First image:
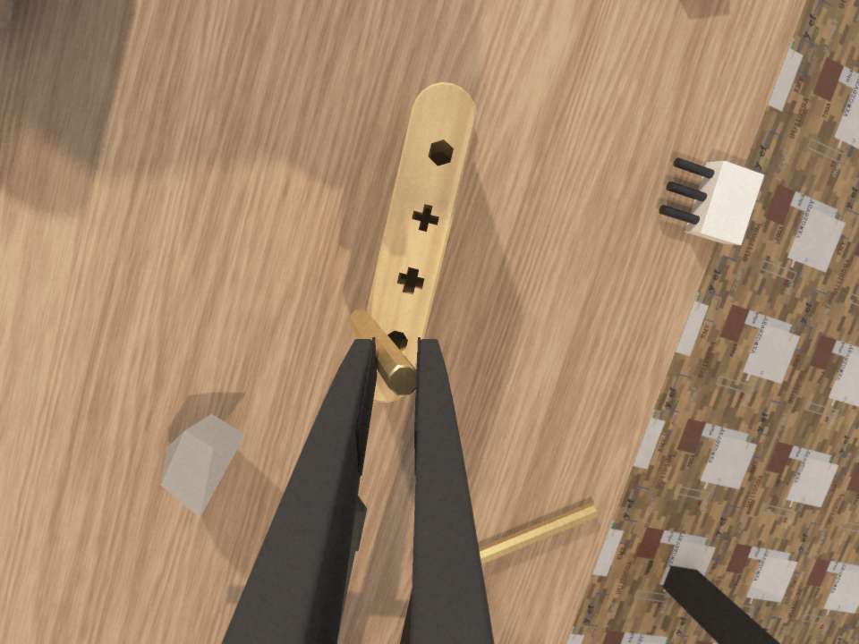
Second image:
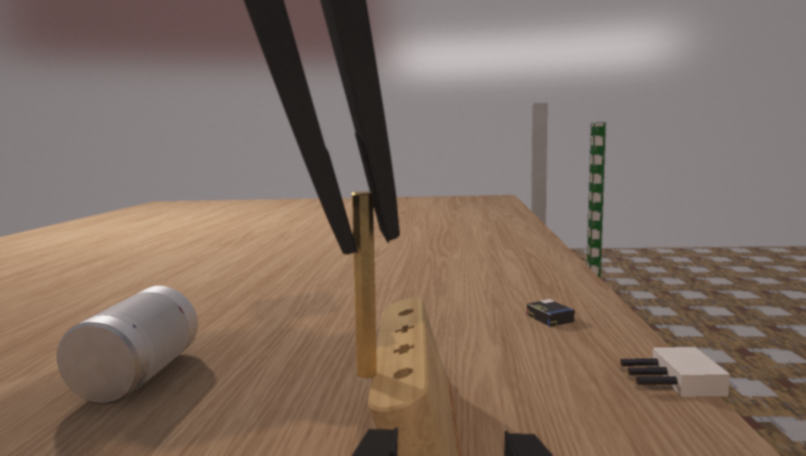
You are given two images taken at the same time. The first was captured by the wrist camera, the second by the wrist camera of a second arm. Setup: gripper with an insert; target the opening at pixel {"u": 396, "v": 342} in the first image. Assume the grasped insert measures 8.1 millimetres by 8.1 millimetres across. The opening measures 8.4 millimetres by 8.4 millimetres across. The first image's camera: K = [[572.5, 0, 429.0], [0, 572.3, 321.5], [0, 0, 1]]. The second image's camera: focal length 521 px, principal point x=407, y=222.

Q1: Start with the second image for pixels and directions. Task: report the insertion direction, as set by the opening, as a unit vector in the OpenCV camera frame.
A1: [0.28, 0.95, 0.16]
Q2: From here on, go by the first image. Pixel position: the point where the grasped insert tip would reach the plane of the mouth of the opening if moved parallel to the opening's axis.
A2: x=360, y=319
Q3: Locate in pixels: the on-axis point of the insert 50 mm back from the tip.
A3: x=384, y=354
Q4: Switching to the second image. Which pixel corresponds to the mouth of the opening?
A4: x=402, y=373
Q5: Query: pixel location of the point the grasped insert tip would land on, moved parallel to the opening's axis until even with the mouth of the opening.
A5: x=367, y=377
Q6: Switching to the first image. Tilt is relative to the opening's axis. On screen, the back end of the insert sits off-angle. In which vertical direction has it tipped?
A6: Down
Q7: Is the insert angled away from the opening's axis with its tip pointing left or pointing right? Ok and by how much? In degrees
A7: Left, 15°
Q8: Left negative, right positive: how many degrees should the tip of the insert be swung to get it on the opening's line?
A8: 15°
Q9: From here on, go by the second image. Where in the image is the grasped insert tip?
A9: x=366, y=374
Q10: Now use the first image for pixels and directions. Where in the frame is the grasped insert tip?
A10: x=359, y=320
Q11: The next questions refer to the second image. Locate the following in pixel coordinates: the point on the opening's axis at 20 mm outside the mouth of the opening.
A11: x=388, y=328
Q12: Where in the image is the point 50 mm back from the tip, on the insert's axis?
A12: x=363, y=257
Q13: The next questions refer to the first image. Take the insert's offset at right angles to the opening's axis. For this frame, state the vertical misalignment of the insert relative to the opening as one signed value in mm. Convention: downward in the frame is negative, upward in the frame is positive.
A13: +9 mm
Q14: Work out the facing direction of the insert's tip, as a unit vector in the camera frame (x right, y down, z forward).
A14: [-0.26, -0.21, 0.94]
